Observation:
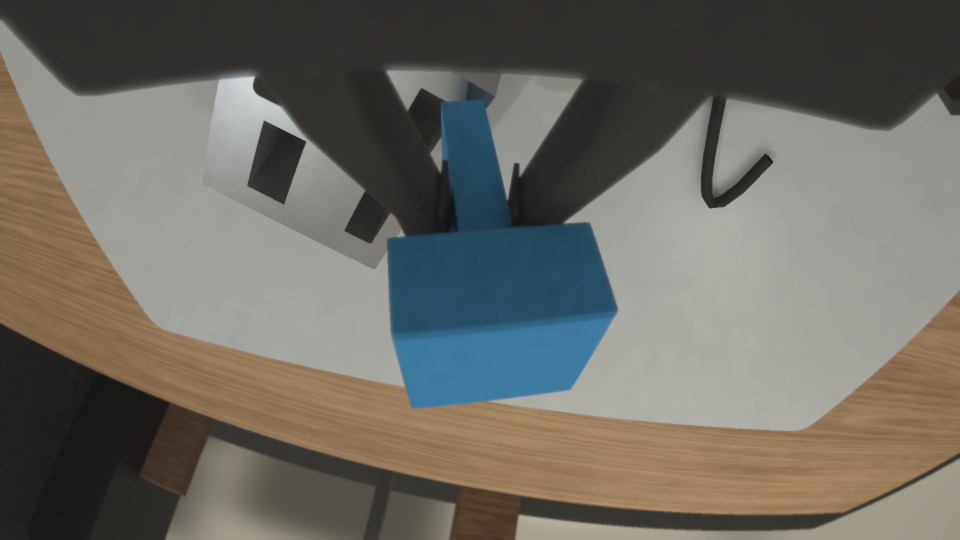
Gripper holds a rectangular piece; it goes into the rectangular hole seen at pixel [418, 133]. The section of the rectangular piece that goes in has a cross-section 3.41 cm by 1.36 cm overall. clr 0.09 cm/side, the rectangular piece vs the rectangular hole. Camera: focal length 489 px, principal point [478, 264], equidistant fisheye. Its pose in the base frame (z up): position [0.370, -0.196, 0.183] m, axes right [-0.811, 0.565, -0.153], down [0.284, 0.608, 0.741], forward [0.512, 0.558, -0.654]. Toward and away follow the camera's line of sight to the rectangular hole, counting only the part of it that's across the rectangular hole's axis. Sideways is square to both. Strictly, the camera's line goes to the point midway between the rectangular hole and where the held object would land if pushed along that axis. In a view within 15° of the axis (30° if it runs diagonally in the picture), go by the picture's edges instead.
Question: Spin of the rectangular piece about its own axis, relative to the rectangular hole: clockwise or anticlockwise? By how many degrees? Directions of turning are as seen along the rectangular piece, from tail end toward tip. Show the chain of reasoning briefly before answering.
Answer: Across its tip, its midline runs from [444, 139] to [477, 137]
Matched to the rectangular hole, that would run from [446, 133] to [475, 142]
So it's rolled about 28° anticlockwise
Answer: Anticlockwise, 28 degrees
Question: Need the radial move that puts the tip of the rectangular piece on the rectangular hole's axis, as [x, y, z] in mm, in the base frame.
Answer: [15.9, -6.7, 0.0]
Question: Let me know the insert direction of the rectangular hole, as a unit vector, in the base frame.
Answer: [0.00, 0.00, -1.00]
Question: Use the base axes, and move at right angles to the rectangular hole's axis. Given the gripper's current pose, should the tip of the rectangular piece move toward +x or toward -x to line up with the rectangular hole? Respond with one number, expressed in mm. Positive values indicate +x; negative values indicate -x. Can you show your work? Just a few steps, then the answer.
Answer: Move to the right ≈ -14.6 mm, along [-0.57, 0.82, 0.00]
Move away from the viewer ≈ 9.3 mm, along [0.82, 0.57, 0.00]
x: -14.6 × -0.57 + 9.3 × 0.82 = 15.9 mm
Answer: 15.9
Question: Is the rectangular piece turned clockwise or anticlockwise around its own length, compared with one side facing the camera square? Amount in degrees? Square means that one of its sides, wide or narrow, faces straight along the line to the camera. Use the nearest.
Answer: Clockwise, 8 degrees
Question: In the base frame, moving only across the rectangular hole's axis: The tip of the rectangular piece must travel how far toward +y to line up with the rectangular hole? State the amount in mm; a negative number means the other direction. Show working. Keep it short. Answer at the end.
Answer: Move to the right ≈ -14.6 mm, along [-0.57, 0.82, 0.00]
Move away from the viewer ≈ 9.3 mm, along [0.82, 0.57, 0.00]
y: -14.6 × 0.82 + 9.3 × 0.57 = -6.7 mm
Answer: -6.7
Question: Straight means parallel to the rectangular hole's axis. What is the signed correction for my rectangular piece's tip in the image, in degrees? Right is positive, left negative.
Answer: 18°
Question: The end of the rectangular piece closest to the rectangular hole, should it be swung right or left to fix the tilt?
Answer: It should be swung right.
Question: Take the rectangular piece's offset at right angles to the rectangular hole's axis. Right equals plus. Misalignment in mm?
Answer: 14.6 mm
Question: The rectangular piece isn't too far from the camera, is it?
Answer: No, it isn't.
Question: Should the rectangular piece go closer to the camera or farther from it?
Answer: Farther
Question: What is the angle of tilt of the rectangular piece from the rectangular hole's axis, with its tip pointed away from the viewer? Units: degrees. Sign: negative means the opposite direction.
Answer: -1
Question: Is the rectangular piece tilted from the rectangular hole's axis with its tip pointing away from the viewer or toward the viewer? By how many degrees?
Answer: Toward, 1 degree
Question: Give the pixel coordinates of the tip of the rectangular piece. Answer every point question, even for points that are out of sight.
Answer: [461, 138]
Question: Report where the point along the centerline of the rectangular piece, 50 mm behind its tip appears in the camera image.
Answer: [481, 256]
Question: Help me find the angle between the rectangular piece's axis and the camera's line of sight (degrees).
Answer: 42 degrees
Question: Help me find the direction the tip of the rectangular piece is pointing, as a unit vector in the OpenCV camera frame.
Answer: [-0.13, -0.82, 0.55]
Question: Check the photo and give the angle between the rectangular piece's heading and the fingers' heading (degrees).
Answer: 74 degrees
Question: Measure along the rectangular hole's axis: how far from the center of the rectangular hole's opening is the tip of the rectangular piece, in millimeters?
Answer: 6.0 mm
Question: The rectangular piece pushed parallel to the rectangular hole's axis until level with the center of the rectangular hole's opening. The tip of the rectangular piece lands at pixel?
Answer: [464, 128]
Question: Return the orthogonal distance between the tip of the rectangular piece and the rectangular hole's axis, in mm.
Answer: 17.3 mm
